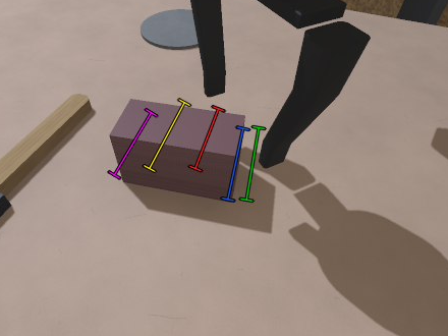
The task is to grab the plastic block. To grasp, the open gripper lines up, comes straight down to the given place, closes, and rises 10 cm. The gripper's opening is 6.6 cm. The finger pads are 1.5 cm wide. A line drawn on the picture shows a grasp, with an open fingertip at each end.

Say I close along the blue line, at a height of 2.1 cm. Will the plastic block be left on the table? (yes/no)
no
